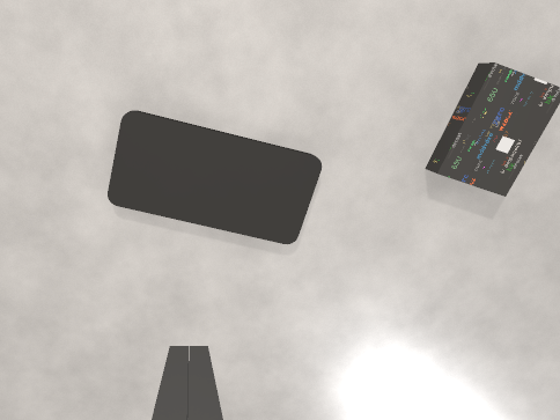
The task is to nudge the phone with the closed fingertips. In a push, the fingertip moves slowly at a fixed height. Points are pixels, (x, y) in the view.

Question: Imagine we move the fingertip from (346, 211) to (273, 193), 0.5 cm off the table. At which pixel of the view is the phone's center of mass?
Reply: (213, 179)

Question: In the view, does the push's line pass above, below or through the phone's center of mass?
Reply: Through it

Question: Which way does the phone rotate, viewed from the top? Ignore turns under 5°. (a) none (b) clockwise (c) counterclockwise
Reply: a
